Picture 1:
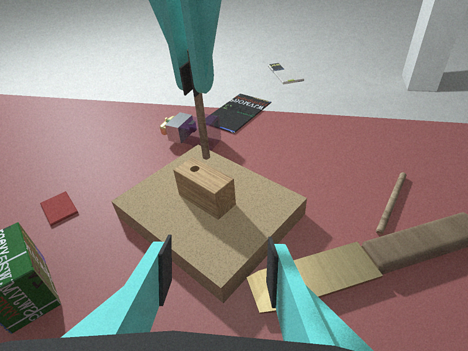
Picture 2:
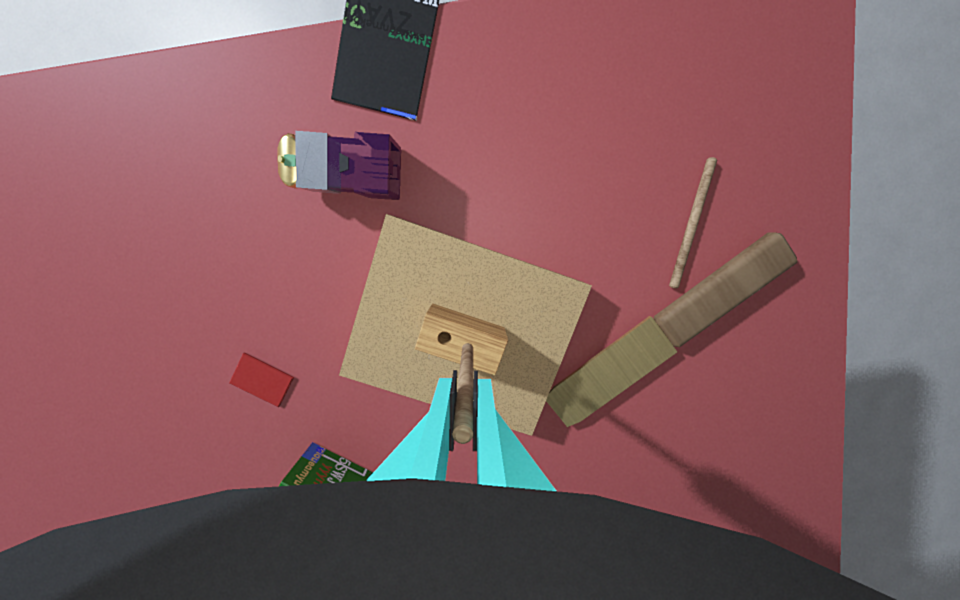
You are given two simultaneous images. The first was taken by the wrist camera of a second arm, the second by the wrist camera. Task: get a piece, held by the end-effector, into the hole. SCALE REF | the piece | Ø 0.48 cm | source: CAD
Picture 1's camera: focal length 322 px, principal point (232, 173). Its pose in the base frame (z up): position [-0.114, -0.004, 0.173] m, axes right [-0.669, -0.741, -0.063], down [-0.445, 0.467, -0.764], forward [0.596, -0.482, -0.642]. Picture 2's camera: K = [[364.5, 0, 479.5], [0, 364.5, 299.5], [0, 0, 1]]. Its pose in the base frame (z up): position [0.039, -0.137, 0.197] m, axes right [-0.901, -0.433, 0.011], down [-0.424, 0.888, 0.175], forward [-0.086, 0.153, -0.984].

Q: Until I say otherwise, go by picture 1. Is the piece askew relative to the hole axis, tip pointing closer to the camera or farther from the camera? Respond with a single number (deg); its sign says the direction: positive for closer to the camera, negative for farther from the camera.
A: 0.2
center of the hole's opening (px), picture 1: (194, 168)
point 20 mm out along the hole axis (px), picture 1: (190, 144)
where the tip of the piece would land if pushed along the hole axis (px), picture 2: (468, 339)
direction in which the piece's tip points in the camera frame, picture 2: [-0.02, -0.17, 0.99]
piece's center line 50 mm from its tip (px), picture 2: (464, 401)
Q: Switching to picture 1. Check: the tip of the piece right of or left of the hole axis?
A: right
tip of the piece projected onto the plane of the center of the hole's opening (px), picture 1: (208, 172)
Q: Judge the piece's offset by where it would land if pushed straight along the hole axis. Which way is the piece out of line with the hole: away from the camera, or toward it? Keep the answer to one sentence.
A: It is out of line toward the camera.
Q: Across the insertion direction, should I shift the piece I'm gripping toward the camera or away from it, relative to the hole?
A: I should shift it away from the camera.
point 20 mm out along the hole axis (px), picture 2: (440, 352)
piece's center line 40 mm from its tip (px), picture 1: (198, 100)
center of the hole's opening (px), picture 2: (444, 338)
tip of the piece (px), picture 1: (206, 158)
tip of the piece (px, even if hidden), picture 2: (467, 348)
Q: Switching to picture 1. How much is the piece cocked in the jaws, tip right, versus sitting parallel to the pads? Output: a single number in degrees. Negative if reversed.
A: -0.3
